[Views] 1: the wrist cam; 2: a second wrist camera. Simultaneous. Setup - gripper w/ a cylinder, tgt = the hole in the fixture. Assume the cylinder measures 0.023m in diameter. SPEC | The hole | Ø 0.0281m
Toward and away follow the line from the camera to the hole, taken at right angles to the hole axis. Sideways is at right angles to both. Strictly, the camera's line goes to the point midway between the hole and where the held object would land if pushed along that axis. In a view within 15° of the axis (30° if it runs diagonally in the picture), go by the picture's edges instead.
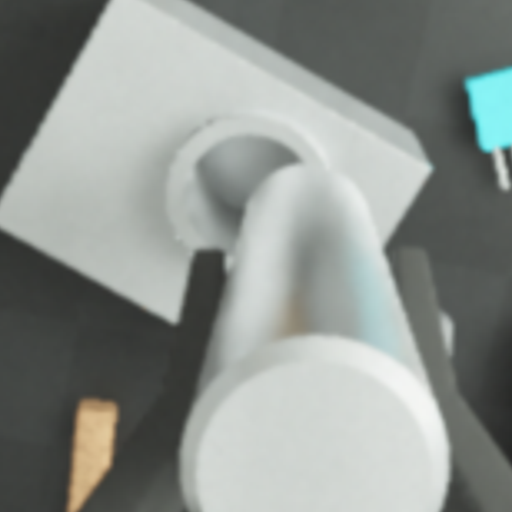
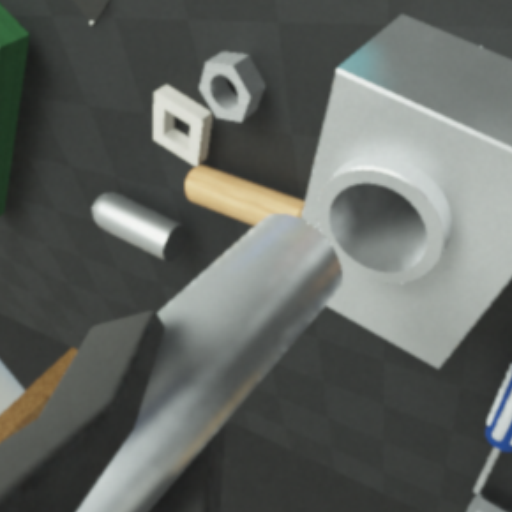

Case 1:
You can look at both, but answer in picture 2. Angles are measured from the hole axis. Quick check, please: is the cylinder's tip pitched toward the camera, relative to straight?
Yes
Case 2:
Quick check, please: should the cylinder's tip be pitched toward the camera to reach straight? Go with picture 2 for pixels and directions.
No
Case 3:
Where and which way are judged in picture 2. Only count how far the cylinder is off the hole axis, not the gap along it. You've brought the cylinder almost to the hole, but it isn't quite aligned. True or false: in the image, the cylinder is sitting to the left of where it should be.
True
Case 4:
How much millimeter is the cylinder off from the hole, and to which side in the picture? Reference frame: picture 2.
10.6 mm to the left
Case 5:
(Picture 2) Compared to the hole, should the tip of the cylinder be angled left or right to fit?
Left.
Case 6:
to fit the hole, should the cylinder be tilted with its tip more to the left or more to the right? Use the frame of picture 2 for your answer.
left
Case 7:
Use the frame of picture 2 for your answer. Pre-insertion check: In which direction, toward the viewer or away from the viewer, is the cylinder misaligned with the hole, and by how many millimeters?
Toward the viewer, 6.7 mm
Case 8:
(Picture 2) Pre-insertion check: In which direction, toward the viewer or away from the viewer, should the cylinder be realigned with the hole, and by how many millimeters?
Away from the viewer, 6.7 mm
